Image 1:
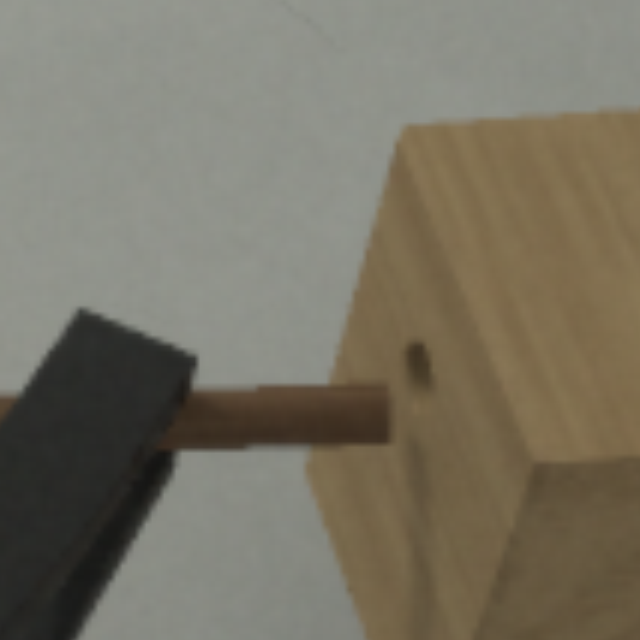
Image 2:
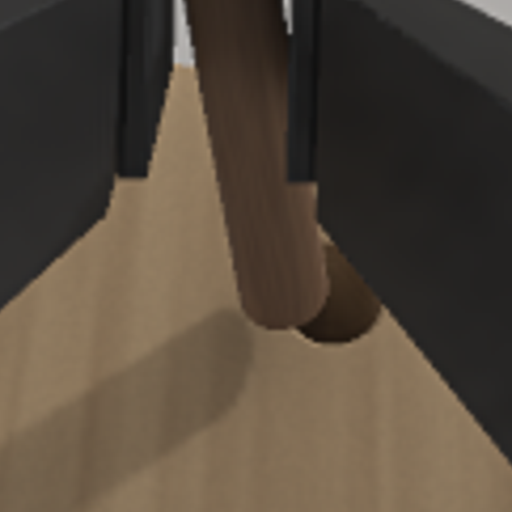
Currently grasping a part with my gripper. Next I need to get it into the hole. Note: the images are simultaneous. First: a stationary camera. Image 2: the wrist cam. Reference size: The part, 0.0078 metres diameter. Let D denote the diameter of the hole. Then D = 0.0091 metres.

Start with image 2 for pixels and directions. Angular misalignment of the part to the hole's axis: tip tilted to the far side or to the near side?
near side
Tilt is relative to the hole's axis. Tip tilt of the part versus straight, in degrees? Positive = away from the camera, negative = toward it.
-11°
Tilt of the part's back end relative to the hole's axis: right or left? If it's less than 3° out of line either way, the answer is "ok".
left
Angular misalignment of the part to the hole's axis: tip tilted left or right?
right
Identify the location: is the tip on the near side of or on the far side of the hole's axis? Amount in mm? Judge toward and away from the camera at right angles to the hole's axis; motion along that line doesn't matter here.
near side, 2.1 mm
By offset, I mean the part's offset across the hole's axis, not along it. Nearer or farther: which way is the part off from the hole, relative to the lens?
Nearer
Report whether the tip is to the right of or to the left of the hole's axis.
left
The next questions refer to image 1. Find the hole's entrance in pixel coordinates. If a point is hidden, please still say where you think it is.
(418, 377)
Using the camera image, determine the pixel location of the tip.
(389, 413)
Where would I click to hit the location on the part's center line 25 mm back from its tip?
(185, 419)
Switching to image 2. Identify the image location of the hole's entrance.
(332, 291)
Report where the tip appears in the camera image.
(283, 290)
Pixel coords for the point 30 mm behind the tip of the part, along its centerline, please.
(239, 36)
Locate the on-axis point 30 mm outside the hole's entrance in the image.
(351, 101)
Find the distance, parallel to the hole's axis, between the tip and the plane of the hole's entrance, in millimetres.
3.4 mm
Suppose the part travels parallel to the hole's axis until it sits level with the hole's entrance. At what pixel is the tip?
(282, 310)
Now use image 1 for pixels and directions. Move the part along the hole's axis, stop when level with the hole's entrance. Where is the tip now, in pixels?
(415, 411)
